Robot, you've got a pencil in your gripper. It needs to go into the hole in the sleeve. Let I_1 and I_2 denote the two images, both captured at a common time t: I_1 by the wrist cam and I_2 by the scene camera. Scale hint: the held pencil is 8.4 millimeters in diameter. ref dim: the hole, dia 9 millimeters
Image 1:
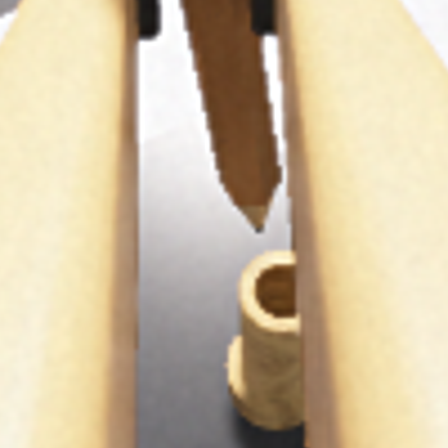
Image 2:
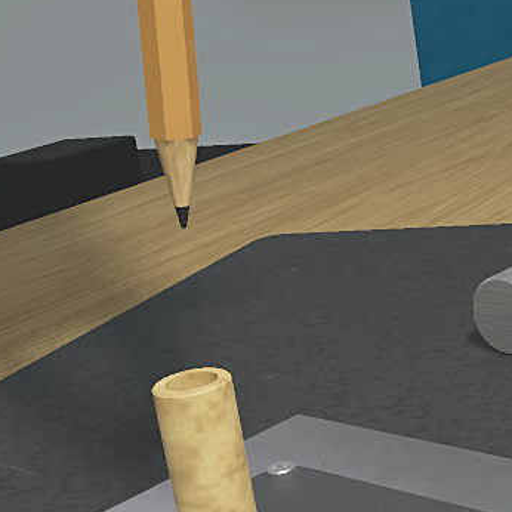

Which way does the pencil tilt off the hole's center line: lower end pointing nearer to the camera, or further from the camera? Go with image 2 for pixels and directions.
further
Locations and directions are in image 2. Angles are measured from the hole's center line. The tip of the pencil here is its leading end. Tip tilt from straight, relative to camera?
2° away from the camera.
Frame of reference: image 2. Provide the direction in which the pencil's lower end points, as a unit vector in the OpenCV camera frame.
[0.04, 0.95, 0.29]
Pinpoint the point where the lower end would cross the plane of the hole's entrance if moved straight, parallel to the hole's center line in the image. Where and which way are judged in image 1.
(257, 296)
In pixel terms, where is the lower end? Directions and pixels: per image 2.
(184, 227)
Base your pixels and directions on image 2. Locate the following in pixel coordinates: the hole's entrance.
(191, 381)
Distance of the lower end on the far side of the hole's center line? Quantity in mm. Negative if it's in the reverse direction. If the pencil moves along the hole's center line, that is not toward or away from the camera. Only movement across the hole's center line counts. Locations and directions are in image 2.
2
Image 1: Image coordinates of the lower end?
(259, 231)
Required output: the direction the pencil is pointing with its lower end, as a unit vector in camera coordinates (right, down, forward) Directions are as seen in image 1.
[0.18, 0.55, 0.82]
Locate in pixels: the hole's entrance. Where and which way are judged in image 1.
(282, 290)
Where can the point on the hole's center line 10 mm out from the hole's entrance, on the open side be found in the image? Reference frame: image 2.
(180, 324)
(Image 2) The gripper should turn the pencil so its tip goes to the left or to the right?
So the tip goes to the right.
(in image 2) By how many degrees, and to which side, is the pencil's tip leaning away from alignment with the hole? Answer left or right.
6 degrees, left
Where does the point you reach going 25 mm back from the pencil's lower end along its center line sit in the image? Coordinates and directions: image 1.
(243, 142)
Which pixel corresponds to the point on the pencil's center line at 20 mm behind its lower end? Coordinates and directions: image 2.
(173, 104)
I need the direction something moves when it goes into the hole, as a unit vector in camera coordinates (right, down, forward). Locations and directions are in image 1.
[0.09, 0.51, 0.86]
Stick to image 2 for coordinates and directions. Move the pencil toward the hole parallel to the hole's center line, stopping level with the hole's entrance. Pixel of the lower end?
(212, 374)
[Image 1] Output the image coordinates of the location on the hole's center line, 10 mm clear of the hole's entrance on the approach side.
(284, 266)
